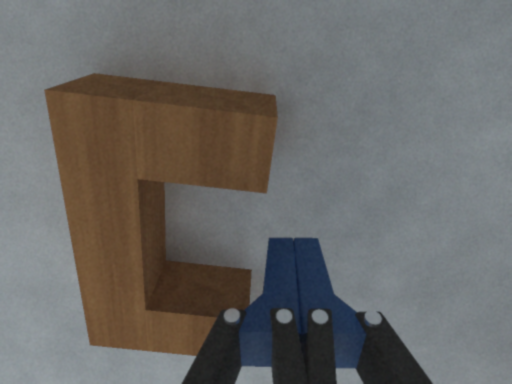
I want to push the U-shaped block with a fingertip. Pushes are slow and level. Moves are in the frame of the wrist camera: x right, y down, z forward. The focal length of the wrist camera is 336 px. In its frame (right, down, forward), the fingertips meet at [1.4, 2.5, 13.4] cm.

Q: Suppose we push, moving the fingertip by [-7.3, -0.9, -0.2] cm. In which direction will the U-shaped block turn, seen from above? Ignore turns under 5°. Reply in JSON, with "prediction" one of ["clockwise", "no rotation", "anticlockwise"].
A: {"prediction": "no rotation"}
